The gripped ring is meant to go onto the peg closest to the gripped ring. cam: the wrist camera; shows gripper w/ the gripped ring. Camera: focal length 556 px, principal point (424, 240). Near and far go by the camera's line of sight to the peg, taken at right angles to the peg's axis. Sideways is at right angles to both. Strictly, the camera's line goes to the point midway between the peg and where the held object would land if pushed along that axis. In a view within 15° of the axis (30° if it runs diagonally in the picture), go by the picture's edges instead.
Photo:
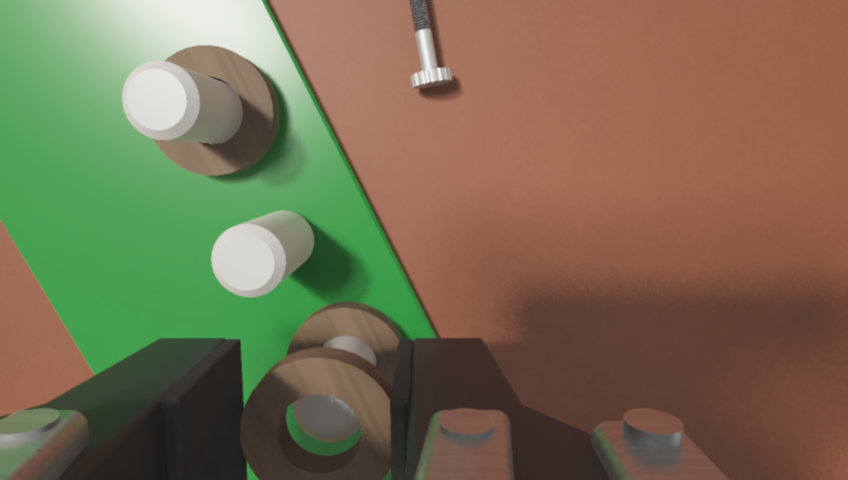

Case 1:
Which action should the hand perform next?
It's lined up and straight, so guide it straight on.

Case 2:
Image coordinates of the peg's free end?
(327, 412)

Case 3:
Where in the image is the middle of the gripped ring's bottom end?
(325, 418)

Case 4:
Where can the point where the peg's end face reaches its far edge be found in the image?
(318, 436)

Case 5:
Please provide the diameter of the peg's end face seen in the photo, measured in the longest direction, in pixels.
55 px

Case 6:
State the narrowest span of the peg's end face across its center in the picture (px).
51 px

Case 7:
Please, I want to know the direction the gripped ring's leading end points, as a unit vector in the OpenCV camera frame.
[0.00, -0.13, 0.99]

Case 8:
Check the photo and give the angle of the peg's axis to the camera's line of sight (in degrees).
27°

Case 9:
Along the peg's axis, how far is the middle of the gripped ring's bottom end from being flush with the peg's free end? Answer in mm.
1.8 mm

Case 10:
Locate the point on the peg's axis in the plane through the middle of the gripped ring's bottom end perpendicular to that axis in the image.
(325, 418)

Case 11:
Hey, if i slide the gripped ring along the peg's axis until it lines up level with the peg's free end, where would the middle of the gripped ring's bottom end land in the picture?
(327, 412)
